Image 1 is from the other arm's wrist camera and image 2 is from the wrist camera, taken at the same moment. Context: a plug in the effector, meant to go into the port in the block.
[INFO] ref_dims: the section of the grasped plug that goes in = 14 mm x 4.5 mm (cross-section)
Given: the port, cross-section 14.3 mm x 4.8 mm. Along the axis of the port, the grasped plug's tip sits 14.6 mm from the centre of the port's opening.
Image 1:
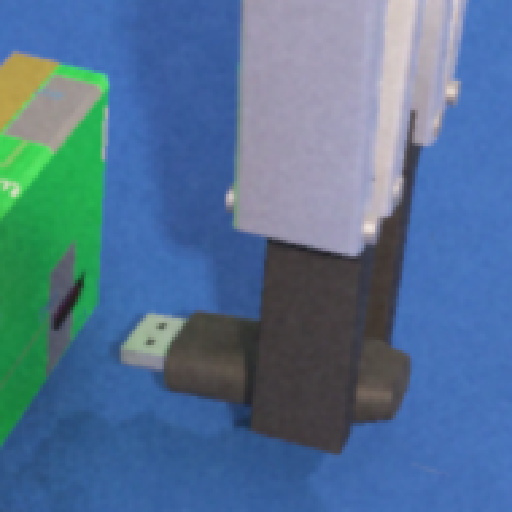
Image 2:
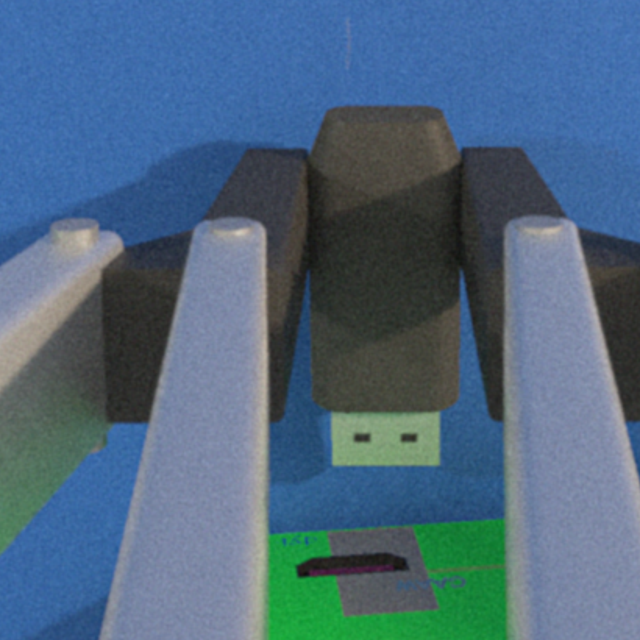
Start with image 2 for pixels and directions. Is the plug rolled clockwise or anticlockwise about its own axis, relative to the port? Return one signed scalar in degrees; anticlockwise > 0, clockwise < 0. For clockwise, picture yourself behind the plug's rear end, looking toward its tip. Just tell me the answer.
-7

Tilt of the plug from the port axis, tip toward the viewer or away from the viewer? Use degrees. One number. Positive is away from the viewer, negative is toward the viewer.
7

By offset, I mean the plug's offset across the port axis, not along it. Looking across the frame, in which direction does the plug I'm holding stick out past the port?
To the right.
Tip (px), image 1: (133, 341)
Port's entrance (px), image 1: (68, 304)
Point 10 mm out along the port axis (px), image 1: (119, 318)
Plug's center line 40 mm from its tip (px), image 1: (354, 379)
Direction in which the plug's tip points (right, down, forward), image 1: [-0.91, -0.10, 0.40]
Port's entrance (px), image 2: (351, 564)
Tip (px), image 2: (385, 457)
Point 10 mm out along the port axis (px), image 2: (350, 493)
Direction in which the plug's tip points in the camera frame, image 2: [0.01, 0.96, 0.26]
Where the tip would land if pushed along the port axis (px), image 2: (386, 561)
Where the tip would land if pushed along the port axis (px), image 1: (58, 320)

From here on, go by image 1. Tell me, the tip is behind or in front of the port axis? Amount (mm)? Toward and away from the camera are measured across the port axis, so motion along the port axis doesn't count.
In front, 4 mm

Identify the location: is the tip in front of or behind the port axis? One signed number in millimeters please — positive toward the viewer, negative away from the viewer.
4
